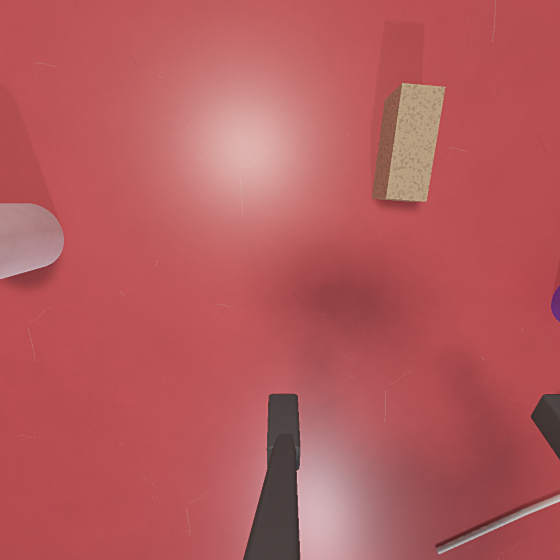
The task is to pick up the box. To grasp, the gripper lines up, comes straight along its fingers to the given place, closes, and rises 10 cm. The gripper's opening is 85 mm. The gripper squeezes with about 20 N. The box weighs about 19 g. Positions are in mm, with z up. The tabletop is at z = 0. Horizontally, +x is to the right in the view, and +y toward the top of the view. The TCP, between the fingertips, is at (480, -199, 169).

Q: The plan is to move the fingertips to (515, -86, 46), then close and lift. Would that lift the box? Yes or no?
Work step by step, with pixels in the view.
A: Open fingertips: (346, 130) and (483, 131)
Their height above the table: 46 mm
Way in: clear.
Between the pads: nothing. They close 6 mm short of it.
Answer: No

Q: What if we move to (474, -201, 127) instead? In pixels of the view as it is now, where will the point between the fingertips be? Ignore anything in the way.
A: (371, 359)

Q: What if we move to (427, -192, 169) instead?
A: (268, 386)

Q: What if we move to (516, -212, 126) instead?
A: (456, 377)

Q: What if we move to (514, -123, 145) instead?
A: (498, 186)

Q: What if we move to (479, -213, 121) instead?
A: (376, 376)

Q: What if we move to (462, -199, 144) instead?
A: (352, 372)

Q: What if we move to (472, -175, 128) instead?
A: (370, 307)
